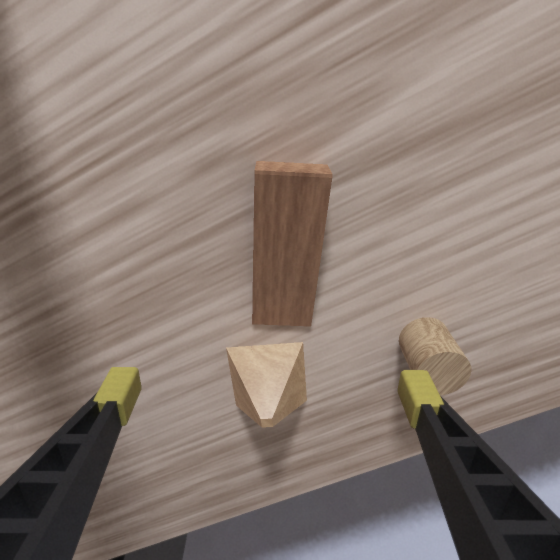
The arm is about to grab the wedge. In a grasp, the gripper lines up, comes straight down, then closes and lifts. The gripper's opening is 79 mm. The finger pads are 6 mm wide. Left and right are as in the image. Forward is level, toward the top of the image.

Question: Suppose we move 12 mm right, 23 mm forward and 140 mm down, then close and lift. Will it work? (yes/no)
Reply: yes

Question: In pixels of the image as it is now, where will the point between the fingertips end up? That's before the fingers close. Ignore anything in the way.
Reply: (292, 188)

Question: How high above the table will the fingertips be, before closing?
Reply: 8 mm

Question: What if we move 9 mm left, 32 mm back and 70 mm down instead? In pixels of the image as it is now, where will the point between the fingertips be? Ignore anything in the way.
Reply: (254, 333)

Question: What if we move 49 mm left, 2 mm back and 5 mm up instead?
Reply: (105, 398)

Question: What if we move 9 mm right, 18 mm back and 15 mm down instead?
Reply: (297, 390)

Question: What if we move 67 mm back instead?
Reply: (272, 516)
